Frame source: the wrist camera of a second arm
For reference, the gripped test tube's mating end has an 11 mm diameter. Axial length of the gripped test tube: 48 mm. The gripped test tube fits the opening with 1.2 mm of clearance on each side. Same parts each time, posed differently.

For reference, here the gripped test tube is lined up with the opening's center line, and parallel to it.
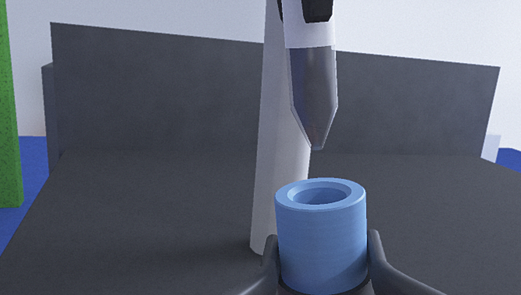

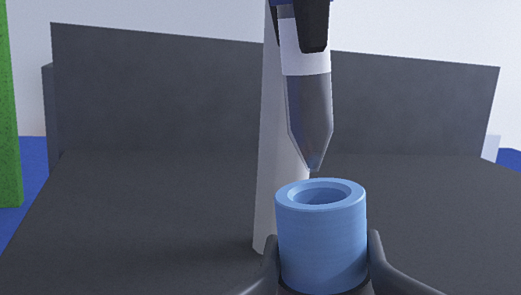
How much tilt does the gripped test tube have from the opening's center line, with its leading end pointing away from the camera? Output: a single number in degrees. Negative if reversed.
0

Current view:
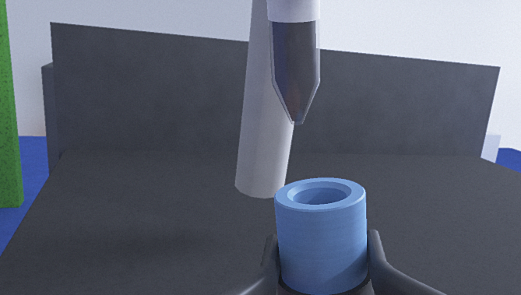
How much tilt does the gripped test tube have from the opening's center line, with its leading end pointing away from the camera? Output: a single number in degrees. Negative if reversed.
8

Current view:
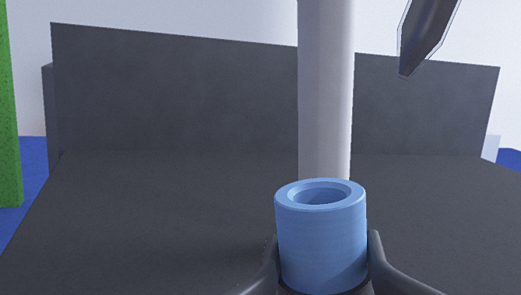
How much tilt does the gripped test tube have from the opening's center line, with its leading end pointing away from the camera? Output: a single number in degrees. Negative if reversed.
0

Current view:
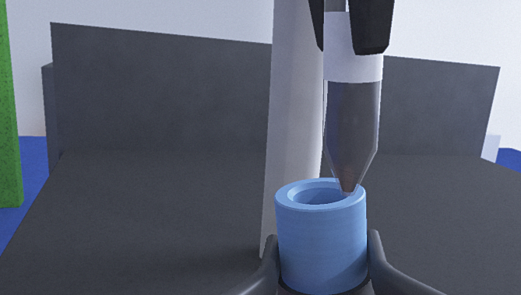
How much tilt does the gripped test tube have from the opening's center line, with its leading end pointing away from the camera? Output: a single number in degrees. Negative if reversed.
1
